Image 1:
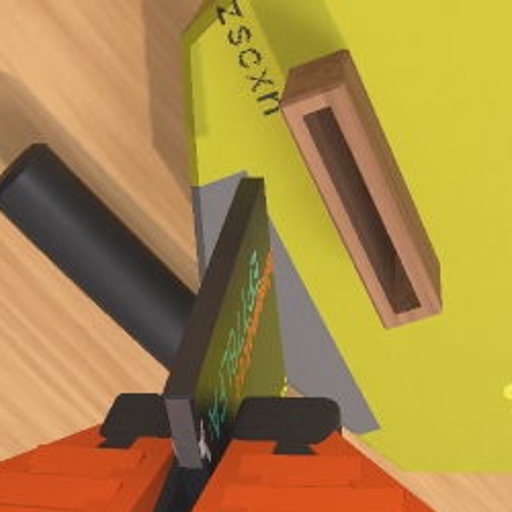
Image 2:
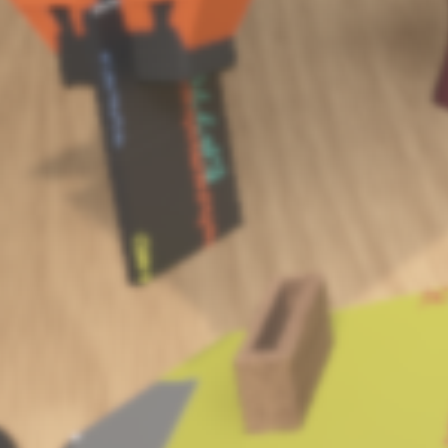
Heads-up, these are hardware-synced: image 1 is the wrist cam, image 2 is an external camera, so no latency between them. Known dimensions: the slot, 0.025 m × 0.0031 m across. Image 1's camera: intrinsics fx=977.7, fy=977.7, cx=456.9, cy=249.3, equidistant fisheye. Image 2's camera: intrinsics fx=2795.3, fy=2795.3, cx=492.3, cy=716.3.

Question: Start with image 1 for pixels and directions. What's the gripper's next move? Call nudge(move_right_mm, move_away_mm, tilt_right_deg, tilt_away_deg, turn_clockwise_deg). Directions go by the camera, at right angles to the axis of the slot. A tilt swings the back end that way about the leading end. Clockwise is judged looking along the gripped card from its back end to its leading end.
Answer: nudge(8.7, -4.9, 1, 2, -19)

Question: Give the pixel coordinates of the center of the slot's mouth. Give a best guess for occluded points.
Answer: x=364, y=216

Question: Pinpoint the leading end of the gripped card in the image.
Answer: x=265, y=288

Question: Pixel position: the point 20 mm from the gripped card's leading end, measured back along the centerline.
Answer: x=231, y=422

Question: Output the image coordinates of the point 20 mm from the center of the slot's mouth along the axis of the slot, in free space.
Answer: x=356, y=336

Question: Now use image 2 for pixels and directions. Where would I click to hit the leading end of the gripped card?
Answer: x=187, y=255

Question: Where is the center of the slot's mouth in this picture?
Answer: x=279, y=313

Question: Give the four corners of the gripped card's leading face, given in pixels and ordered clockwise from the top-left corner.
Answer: x=127, y=287, x=229, y=226, x=244, y=226, x=143, y=287

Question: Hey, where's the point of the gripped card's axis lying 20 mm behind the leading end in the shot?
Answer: x=160, y=89

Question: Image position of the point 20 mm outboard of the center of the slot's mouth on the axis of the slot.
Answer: x=253, y=152

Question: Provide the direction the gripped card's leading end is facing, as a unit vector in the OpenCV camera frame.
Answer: [0.11, 0.90, 0.43]

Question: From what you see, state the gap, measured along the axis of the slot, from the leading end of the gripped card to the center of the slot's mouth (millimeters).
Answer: 8.1 mm

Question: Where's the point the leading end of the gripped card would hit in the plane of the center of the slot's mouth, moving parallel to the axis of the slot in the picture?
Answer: x=199, y=319

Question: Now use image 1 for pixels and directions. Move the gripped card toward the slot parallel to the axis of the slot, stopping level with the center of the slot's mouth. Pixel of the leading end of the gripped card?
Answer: x=274, y=244

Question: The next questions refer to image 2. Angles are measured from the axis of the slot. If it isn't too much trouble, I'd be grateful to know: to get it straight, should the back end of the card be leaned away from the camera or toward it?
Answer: Toward

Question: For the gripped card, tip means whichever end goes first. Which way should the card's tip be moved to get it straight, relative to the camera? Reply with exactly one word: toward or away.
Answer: away

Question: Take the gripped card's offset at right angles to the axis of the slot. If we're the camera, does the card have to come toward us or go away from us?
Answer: toward us
